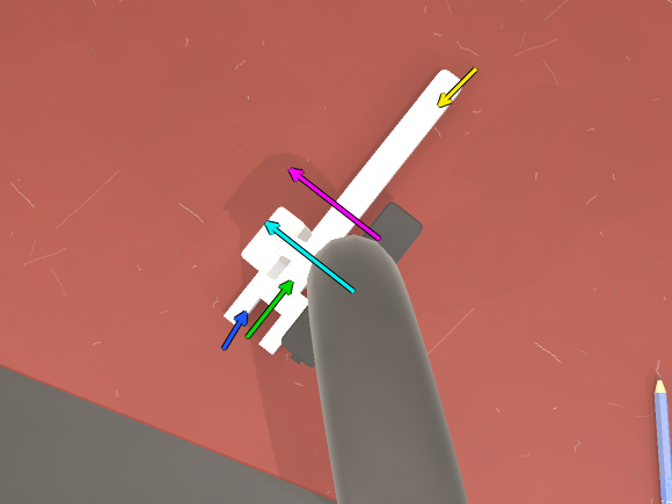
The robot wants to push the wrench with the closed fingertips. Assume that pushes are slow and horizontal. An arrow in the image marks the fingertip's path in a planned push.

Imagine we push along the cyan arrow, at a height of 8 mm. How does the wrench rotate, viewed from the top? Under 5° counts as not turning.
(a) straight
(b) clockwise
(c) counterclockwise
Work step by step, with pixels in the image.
The push goes from (352, 290) to (267, 223).
In the image, it goes mostly left.
The center of mass is at (343, 216).
The push's line passes below the center of mass.
Pushing left, below the center of mass, turns it clockwise.
Answer: b
